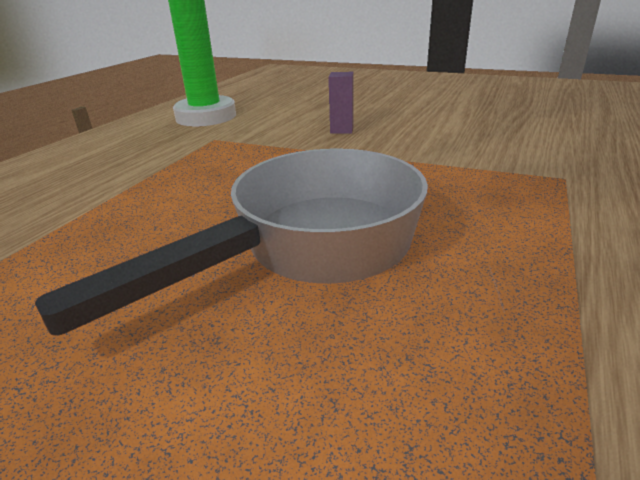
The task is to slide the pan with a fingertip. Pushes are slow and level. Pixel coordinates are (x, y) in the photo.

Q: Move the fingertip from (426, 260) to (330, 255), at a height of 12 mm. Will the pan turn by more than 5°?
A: Yes
